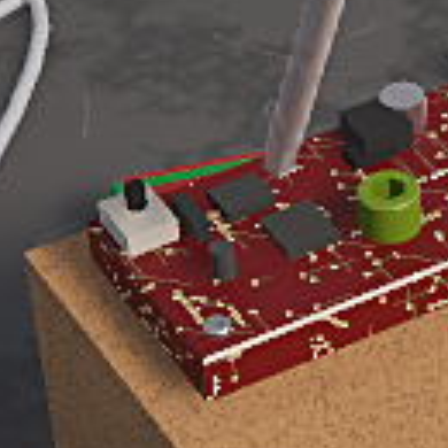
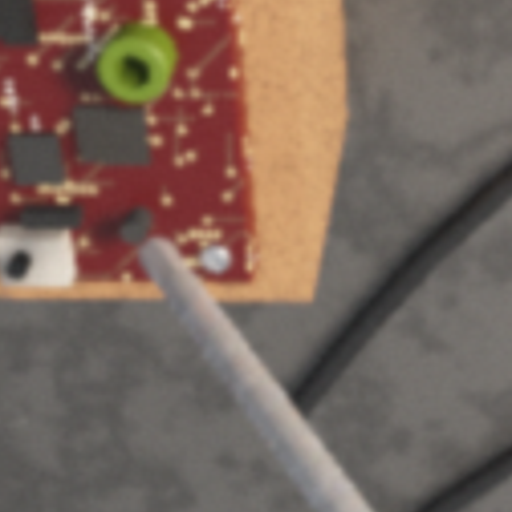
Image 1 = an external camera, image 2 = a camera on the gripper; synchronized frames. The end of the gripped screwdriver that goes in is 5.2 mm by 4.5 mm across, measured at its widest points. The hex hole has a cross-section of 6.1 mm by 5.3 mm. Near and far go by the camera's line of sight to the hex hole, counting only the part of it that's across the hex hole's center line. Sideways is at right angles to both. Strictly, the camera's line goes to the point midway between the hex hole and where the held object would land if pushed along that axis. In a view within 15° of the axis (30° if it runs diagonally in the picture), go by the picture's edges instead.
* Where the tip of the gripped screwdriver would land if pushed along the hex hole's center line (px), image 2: [174, 196]
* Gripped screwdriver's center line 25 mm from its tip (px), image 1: [297, 95]
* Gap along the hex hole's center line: 17 mm
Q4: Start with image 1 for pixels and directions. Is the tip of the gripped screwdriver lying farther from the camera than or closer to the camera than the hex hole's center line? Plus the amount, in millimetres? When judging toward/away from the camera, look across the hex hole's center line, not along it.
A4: 13 mm closer
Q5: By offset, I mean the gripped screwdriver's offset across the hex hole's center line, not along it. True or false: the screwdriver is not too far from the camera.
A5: True
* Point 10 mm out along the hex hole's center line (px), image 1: [384, 139]
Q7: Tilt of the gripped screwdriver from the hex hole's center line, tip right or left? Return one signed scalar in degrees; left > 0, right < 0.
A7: 9
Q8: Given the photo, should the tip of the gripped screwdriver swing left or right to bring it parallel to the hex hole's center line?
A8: Right
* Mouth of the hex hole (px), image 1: [388, 188]
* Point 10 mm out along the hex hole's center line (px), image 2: [118, 99]
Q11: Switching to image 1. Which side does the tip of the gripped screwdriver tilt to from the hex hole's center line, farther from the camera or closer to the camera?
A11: Farther
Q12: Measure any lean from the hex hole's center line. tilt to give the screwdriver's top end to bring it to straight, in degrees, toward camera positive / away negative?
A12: -29°
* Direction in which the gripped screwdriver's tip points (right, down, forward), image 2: [-0.51, -0.51, 0.69]
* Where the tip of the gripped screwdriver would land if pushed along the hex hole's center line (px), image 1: [285, 247]
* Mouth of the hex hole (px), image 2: [132, 72]
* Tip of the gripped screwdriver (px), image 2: [154, 251]
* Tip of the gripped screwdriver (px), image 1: [277, 162]
